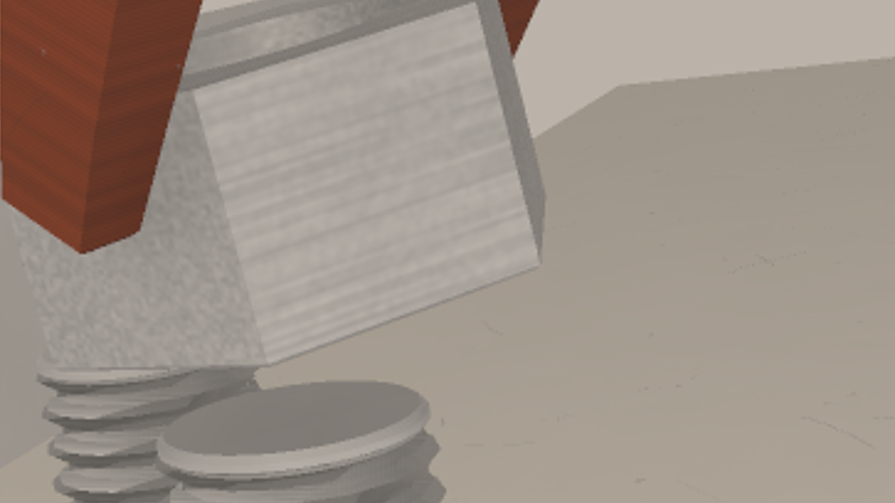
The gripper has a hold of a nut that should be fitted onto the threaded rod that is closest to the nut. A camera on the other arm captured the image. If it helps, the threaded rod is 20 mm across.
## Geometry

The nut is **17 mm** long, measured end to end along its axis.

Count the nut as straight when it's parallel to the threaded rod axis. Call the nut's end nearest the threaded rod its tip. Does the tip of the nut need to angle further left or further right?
Further left

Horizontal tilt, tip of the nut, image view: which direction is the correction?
Left

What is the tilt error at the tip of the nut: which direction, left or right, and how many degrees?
Right, 7°

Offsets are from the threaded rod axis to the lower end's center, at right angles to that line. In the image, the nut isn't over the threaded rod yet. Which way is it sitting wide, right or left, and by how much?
Right, 2.7 mm

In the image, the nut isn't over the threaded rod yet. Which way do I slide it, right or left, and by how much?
Left, 2.7 mm

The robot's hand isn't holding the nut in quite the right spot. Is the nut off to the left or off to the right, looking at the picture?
It's off to the right.

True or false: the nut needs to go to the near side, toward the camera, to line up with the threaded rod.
False

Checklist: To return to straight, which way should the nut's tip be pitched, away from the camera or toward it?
The tip should be pitched 3° toward the camera.
